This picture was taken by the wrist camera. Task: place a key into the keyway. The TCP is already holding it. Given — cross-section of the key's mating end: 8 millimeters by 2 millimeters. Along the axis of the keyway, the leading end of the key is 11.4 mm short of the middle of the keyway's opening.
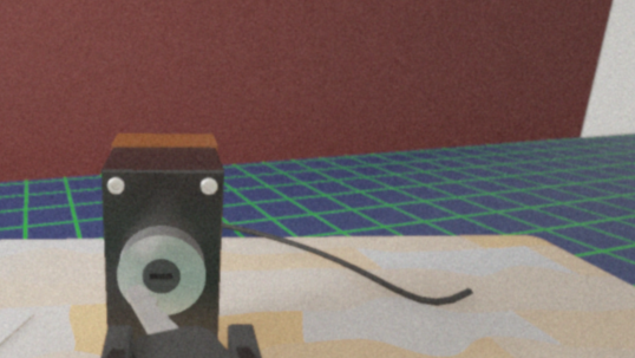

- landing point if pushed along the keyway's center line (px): (138, 271)
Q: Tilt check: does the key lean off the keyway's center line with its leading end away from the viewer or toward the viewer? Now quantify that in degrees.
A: away, 9°
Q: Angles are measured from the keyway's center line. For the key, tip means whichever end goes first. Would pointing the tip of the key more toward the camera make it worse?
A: No
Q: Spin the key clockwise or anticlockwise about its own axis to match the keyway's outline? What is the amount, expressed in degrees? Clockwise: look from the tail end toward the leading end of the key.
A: clockwise, 1°
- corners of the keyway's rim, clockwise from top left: (149, 273), (173, 273), (173, 279), (149, 279)
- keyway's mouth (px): (161, 276)
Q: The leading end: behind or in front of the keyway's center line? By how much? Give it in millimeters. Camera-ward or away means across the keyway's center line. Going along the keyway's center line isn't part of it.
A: in front, 1.2 mm
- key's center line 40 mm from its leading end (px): (175, 349)
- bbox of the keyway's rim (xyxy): [149, 273, 173, 279]
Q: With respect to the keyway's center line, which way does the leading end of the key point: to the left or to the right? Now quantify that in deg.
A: left, 18°
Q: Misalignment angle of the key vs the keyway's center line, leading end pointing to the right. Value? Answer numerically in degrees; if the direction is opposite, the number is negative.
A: -18
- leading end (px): (135, 288)
